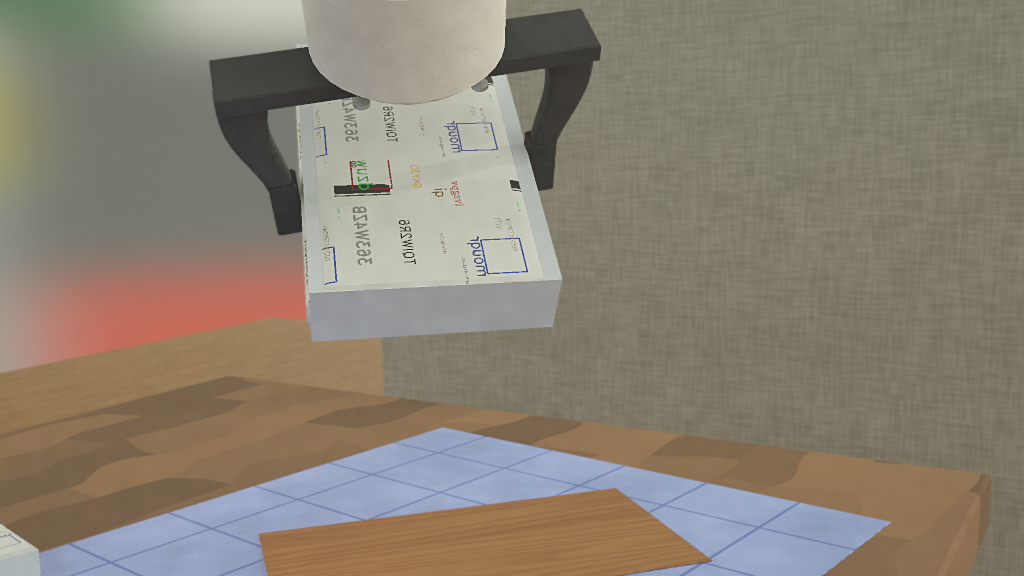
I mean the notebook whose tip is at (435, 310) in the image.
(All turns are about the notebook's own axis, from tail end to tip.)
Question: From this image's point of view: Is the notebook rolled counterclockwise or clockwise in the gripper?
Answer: clockwise
